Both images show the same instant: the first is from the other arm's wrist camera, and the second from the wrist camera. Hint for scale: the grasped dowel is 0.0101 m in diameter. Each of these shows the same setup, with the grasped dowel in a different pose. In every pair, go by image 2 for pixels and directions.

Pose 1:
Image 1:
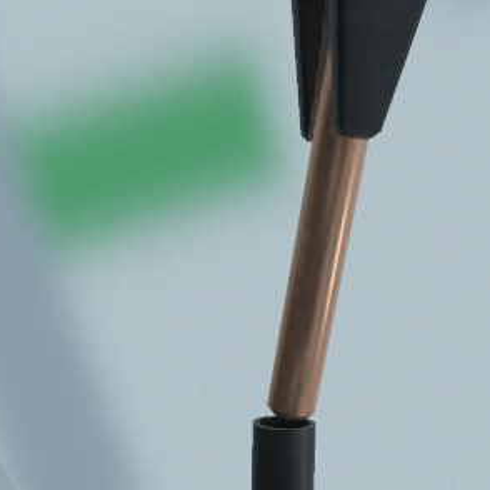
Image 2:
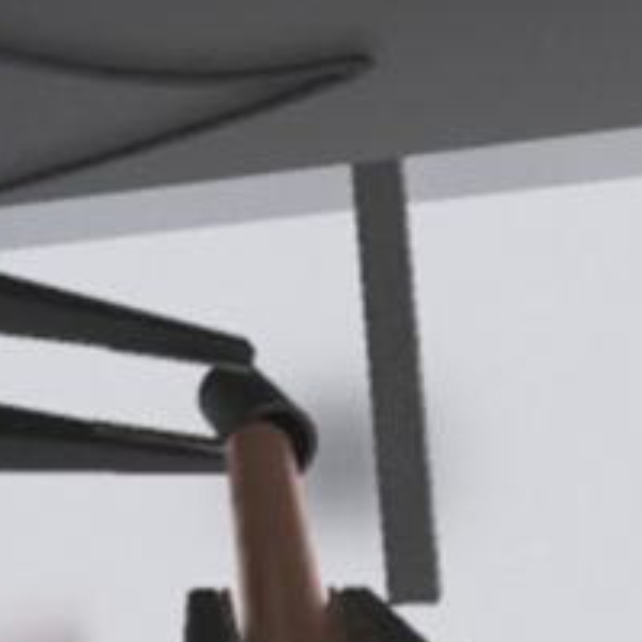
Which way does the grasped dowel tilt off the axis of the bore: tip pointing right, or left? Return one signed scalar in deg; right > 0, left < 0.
9
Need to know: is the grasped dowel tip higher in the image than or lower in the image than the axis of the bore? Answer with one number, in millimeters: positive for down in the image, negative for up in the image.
0
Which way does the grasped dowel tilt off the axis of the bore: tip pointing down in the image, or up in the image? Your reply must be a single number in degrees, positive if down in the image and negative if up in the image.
-6
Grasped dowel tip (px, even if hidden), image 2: (258, 450)
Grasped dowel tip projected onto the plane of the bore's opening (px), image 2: (254, 445)

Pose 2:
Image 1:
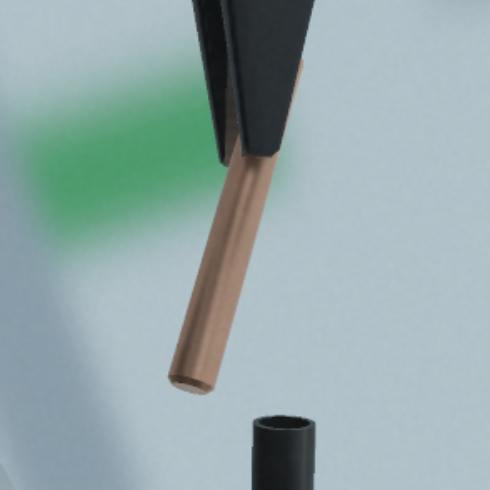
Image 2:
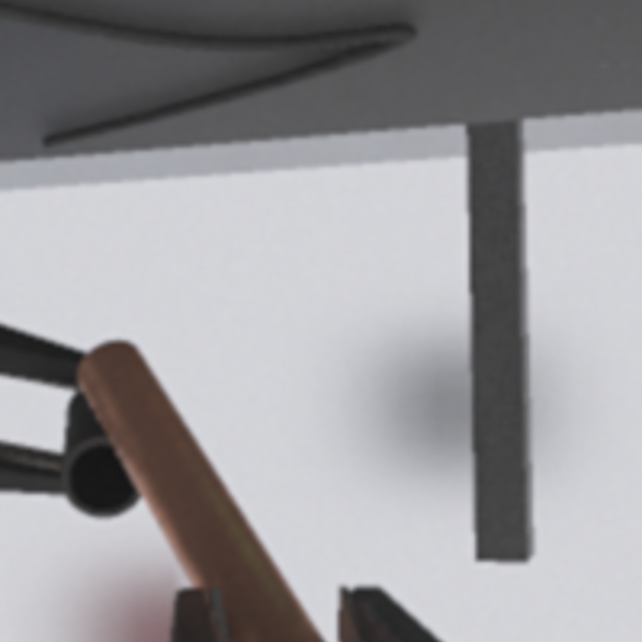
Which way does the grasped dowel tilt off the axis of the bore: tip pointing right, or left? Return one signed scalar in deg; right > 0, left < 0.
-18
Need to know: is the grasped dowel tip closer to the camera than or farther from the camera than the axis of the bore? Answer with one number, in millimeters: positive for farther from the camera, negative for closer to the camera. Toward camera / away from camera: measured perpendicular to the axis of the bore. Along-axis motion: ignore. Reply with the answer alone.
-20
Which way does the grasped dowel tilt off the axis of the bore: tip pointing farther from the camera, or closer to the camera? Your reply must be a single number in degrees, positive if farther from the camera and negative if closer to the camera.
-21
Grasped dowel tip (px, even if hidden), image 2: (107, 363)
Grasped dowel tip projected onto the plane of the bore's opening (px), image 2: (107, 350)

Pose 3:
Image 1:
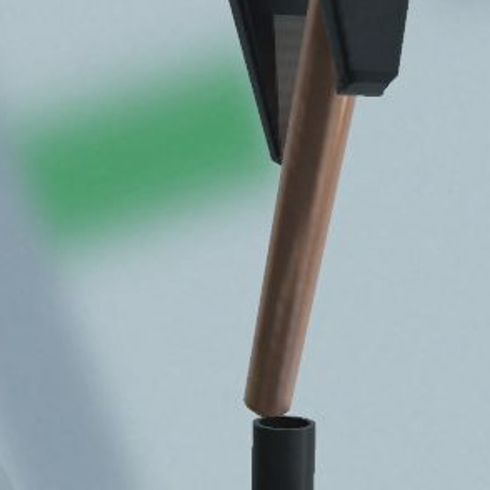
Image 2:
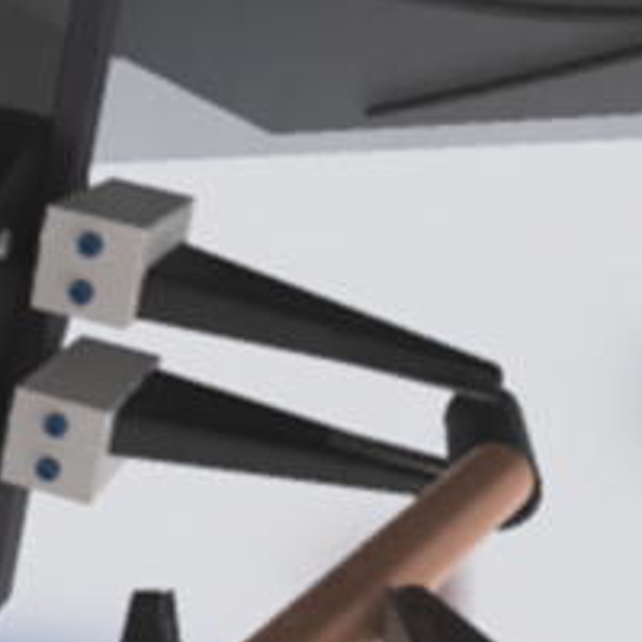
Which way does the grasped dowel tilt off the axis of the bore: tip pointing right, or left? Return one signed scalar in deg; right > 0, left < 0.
23
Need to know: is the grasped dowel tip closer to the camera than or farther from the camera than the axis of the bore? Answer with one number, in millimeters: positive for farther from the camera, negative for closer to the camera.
-4
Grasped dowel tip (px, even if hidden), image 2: (501, 473)
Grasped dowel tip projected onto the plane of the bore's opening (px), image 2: (499, 465)

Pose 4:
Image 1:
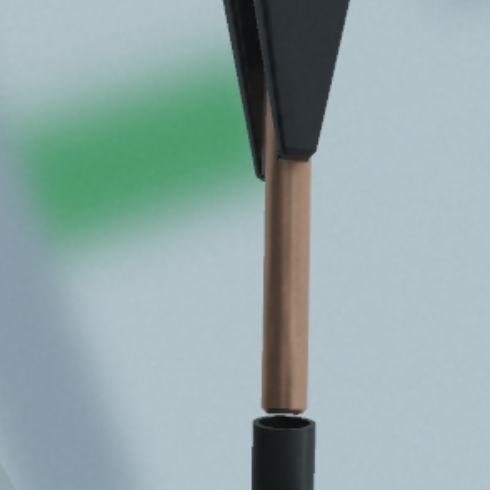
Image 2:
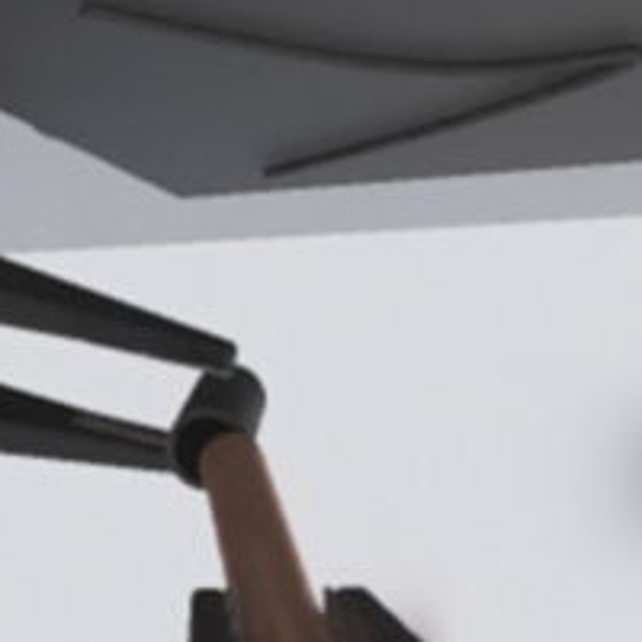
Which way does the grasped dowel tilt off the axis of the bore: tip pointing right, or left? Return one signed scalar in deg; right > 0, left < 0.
-12
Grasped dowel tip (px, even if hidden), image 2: (232, 461)
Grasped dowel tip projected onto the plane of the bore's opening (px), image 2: (232, 459)

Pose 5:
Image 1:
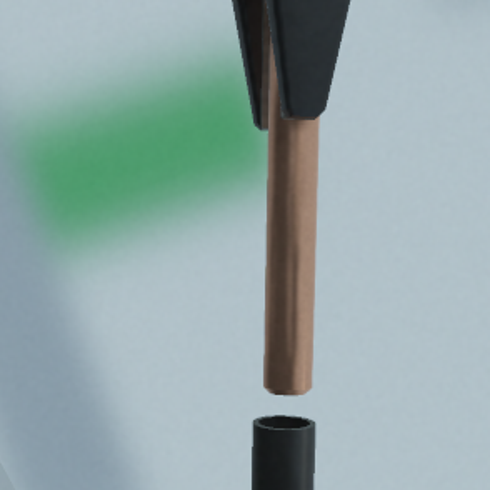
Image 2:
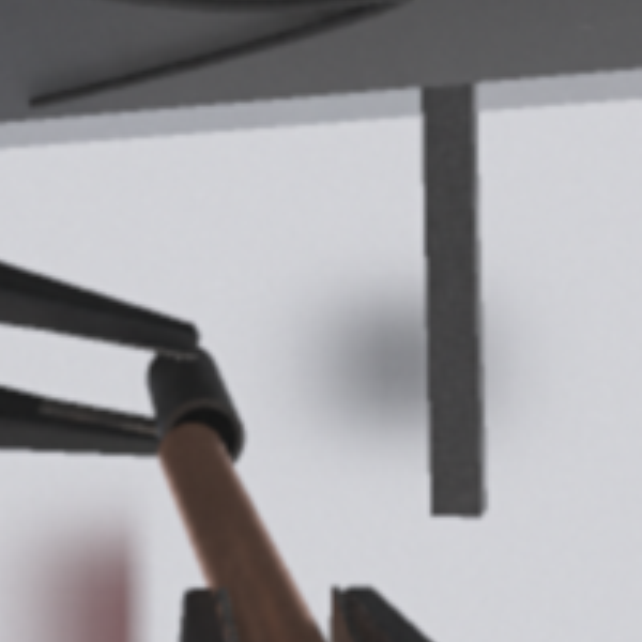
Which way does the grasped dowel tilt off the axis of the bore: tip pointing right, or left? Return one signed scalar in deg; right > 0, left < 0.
-3
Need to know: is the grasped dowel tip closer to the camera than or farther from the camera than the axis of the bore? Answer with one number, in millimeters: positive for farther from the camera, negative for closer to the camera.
-1
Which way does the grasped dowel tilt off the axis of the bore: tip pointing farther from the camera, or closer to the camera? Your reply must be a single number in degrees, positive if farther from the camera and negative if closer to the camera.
-2
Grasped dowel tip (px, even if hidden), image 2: (189, 451)
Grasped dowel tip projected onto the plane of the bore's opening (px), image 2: (184, 436)
